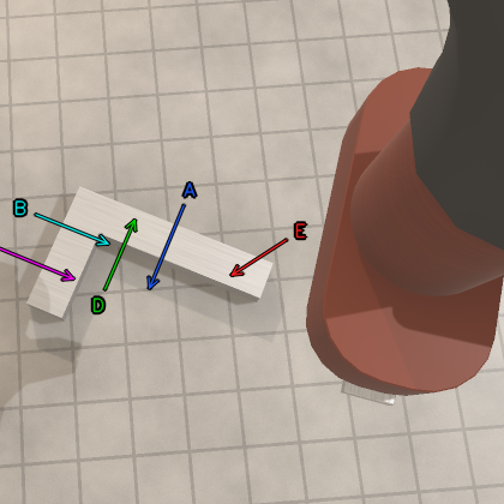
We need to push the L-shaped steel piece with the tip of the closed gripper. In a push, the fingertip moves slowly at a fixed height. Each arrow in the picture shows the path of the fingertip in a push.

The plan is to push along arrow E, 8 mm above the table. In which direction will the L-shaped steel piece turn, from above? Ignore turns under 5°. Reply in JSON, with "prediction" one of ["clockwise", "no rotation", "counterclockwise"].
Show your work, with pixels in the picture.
The push goes from [286, 239] to [232, 274].
In the picture, it goes mostly left.
The center of mass is at [136, 252].
The push's line passes below the center of mass.
Pushing left, below the center of mass, turns it clockwise.
Answer: {"prediction": "clockwise"}
